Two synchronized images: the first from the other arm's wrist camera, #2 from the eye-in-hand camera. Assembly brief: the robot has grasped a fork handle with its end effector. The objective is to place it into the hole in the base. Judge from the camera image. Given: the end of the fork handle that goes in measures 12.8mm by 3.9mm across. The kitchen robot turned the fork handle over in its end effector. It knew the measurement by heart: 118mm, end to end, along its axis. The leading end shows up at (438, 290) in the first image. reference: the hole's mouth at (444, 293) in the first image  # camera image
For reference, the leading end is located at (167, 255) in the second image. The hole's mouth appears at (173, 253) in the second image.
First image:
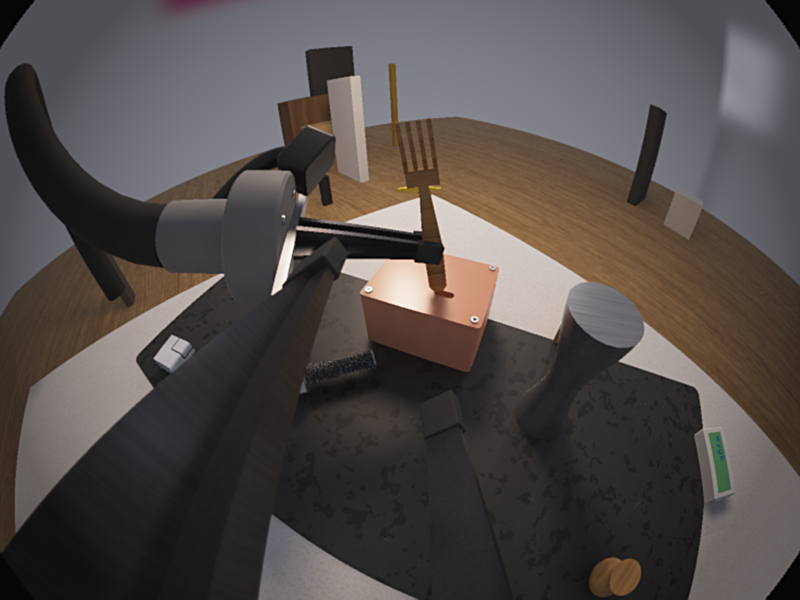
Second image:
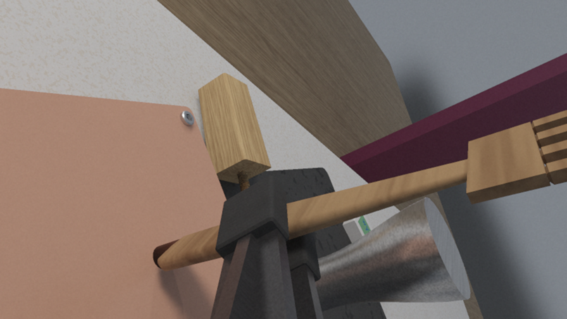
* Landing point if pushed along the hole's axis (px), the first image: (438, 292)
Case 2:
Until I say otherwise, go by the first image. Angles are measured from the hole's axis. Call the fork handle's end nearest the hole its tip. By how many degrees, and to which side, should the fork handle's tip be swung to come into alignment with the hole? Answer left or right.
8 degrees, left
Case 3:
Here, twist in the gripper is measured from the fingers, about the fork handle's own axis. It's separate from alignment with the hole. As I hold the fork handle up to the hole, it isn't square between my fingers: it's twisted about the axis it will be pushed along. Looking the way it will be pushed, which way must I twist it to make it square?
Counterclockwise
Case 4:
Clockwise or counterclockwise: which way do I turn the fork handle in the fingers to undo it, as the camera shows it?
counterclockwise
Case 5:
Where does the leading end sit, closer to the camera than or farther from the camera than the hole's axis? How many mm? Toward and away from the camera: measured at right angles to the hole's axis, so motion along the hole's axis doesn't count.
1 mm farther
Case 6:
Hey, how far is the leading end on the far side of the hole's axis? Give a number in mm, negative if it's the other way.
+1
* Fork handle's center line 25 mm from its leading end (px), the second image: (231, 237)
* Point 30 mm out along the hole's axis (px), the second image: (254, 218)
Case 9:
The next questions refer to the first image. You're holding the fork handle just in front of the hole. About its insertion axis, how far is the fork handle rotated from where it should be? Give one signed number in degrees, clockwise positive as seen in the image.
-22°
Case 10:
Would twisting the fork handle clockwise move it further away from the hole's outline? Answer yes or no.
No
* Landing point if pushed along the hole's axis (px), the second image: (162, 257)
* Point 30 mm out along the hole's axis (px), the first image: (446, 259)
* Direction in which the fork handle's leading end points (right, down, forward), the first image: [0.18, 0.70, 0.69]
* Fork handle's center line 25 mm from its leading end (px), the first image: (434, 262)
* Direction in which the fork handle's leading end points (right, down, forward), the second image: [-0.78, 0.31, 0.55]
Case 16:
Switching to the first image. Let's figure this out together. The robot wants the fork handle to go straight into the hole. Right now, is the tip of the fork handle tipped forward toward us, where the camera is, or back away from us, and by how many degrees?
Back away from us, 3 degrees.
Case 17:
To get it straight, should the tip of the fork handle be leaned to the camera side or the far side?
Lean it 3° to the camera side.
